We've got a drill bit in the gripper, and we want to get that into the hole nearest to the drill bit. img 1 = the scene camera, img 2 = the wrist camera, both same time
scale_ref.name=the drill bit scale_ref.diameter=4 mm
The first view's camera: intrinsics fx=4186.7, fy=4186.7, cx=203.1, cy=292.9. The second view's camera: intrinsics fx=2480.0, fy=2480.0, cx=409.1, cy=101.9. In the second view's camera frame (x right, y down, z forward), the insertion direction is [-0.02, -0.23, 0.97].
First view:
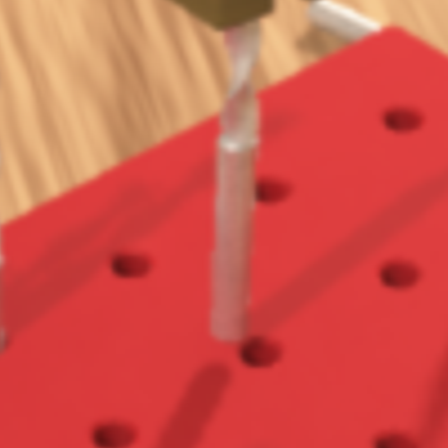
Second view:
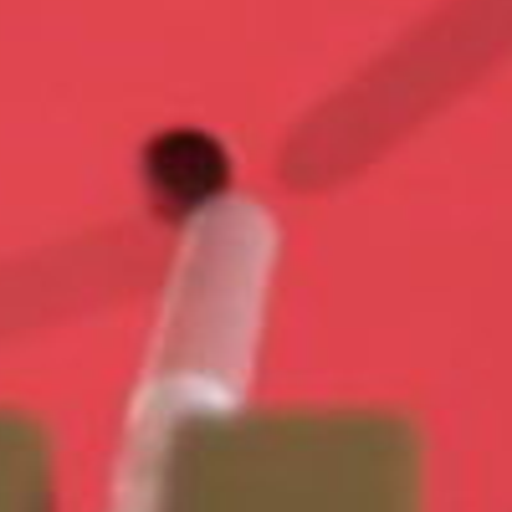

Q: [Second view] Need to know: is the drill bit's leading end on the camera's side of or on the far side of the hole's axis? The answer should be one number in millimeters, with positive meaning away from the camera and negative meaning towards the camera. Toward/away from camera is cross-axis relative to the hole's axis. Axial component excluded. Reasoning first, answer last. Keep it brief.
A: The second view: leading end at (232, 234), hole at (185, 173)
The first view: leading end at (229, 332), hole at (259, 351)
Let g be the gap along the axis, d the offset away from the second view's camera, and s the offset to the right in the second view
s ≈ 2.7 mm
In the second view it looks 2.2 mm out along the axis: 0.27 g + 0.96 d - 0.04 s = 2.2
In the first view it looks 1.9 mm out along the axis: 0.78 g + 0.58 d - 0.23 s = 1.9
Solving: g = 1.8 mm, d = 1.9 mm
=> 1.9

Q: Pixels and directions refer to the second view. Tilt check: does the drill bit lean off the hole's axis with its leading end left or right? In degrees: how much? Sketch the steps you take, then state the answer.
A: Leading end at (232, 234)
20 mm back along its center line: (195, 383)
If it were straight, that would be at (209, 379)
The difference has a component of 13.4 px left
At about 25.74 px/mm, that's 13.4 / 25.74 = 0.5 mm
Its tail end leans asin(0.5 / 20) = 1° that way, so its leading end points right
=> 1 deg right

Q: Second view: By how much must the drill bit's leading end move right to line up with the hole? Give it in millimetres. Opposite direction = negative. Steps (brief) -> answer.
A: Leading end at (232, 234), hole at (185, 173)
Gap along the axis ≈ 1.8 mm
Pushed straight in, it lands at (234, 223)
Its miss has a component of 57.2 px right
Scale that way ≈ 21.17 px/mm
Offset = 57.2 / 21.17 = 2.7 mm
=> -2.7

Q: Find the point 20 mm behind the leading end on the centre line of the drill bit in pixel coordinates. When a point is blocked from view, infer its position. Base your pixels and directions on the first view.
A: (236, 176)

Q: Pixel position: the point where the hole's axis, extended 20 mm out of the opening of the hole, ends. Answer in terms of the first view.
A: (263, 198)

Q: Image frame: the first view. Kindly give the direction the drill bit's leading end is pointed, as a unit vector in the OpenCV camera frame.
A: [-0.03, 0.80, 0.59]

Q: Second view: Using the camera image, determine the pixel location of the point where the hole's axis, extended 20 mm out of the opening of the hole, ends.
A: (153, 306)

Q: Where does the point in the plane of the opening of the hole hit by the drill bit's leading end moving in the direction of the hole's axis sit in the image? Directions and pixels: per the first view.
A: (229, 346)

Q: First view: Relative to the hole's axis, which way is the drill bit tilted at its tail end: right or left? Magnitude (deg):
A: 1 deg right

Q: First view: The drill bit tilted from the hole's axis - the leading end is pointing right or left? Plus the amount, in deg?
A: 1 deg left
